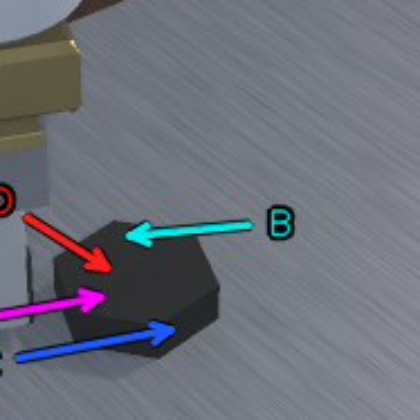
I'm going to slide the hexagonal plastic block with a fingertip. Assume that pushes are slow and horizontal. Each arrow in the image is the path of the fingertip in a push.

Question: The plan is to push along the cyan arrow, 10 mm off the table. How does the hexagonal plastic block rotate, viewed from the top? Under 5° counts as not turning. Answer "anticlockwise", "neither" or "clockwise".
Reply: anticlockwise
